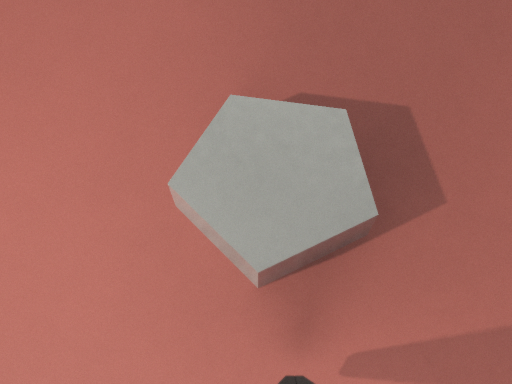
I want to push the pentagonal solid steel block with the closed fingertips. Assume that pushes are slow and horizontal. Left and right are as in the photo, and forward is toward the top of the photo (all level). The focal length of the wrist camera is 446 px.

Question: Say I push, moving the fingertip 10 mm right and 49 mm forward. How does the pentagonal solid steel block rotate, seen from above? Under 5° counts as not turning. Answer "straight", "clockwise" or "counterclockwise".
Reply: counterclockwise
